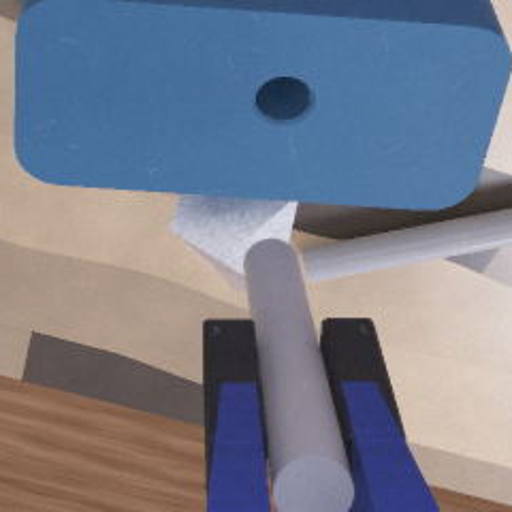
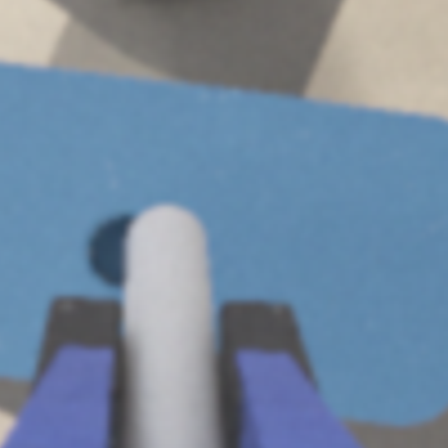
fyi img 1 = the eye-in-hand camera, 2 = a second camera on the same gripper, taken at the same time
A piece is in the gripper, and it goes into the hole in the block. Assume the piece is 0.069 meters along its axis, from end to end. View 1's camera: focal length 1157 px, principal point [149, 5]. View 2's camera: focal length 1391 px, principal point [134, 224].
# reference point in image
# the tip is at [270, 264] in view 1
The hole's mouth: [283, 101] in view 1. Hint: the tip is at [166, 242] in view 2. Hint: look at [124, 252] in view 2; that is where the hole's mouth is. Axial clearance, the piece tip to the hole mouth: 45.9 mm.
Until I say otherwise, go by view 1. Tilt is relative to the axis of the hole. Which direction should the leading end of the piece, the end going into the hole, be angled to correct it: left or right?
right

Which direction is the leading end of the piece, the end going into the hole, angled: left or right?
left

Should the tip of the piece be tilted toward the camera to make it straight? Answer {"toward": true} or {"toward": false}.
{"toward": true}

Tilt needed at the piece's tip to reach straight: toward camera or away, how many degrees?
Toward, 21.7°

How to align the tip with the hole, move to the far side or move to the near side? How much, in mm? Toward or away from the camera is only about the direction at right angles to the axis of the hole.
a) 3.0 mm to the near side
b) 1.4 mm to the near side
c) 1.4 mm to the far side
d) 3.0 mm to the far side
b
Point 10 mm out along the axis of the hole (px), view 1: [287, 130]
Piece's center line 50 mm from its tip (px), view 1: [298, 411]
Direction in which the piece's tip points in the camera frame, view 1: [0.03, -0.20, 0.98]
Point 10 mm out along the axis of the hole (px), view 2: [124, 253]
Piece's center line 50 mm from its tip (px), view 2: [171, 437]
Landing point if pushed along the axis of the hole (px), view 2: [159, 240]
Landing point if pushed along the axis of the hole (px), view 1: [257, 108]

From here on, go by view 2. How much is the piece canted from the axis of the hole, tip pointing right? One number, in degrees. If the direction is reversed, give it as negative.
0.9

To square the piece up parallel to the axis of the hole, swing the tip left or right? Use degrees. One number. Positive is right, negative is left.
-0.9

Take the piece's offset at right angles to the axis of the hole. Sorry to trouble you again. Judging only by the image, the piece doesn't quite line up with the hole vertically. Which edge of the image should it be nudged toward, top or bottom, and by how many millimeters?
Bottom, 1.9 mm

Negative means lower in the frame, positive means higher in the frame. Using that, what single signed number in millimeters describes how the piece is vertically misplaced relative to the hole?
+1.9 mm
